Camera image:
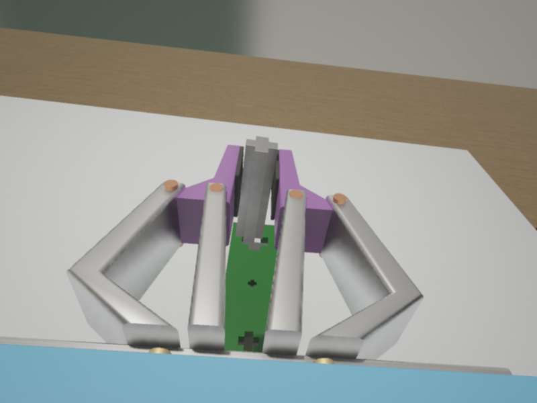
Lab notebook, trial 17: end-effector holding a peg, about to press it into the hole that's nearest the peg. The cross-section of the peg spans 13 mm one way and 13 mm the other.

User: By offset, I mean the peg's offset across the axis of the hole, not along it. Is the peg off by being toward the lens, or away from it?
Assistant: Away from the lens, 4.5 mm.

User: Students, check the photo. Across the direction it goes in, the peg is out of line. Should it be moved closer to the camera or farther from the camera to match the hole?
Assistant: Closer

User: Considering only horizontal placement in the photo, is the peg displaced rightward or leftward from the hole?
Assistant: It's displaced leftward.

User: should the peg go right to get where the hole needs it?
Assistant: yes

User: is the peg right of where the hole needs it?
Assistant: no

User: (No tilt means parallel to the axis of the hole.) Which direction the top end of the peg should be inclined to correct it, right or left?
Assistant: It should be inclined to the left.

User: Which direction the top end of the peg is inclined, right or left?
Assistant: It is inclined to the right.
